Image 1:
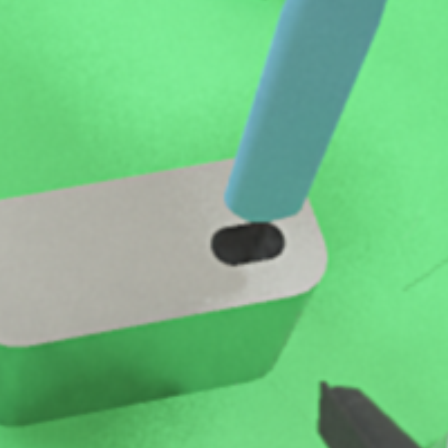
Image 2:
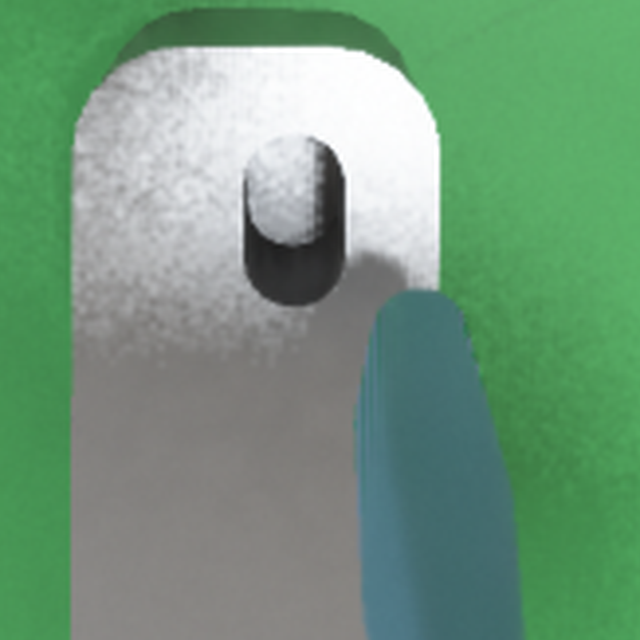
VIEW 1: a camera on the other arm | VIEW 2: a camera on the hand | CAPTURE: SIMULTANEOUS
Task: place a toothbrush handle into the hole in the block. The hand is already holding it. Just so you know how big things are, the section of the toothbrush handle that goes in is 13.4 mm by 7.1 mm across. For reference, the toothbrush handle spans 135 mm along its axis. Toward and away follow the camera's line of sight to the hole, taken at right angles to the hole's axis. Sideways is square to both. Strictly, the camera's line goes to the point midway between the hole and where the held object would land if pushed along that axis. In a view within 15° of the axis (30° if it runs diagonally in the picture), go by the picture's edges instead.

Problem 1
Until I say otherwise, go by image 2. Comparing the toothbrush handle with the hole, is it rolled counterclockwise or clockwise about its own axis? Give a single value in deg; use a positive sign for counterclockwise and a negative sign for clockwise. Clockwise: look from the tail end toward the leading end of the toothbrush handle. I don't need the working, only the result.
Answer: -11
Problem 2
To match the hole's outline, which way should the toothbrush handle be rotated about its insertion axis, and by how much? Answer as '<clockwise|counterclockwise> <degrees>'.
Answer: counterclockwise 11
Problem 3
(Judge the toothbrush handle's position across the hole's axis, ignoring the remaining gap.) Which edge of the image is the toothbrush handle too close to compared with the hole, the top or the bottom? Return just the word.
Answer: bottom
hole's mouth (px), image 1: (247, 243)
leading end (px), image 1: (259, 210)
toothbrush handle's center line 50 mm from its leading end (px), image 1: (323, 37)
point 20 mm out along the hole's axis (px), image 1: (266, 194)
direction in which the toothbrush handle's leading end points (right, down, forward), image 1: [0.01, 0.54, 0.84]
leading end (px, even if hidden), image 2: (409, 367)
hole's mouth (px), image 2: (294, 220)
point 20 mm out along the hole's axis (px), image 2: (295, 256)
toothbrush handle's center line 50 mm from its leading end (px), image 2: (434, 535)
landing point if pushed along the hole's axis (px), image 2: (392, 294)
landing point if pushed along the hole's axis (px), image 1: (229, 288)
